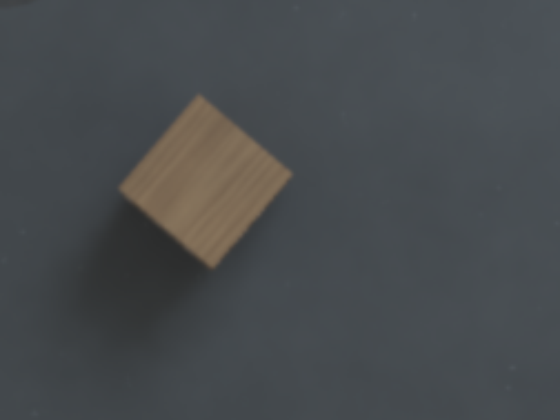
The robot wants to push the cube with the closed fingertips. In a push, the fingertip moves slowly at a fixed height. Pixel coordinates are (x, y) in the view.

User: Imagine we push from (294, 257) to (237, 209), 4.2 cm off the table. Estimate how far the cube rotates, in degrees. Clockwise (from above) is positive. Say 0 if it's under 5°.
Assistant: 0
